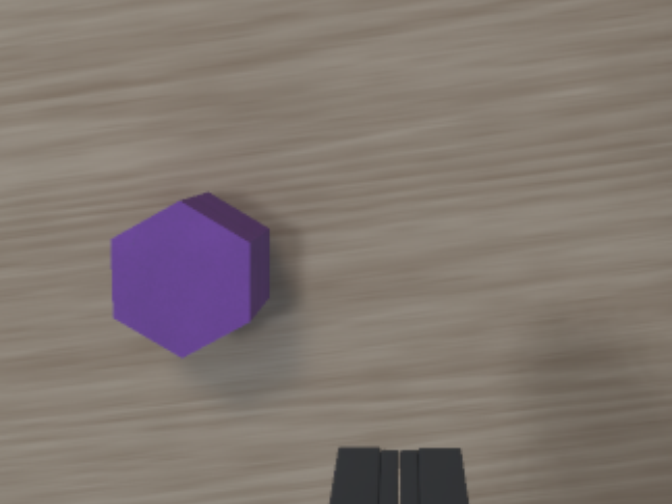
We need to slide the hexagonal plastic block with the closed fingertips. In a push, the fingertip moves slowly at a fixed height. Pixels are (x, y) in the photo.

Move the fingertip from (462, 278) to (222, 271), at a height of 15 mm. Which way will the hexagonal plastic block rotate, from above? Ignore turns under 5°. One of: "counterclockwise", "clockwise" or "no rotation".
no rotation
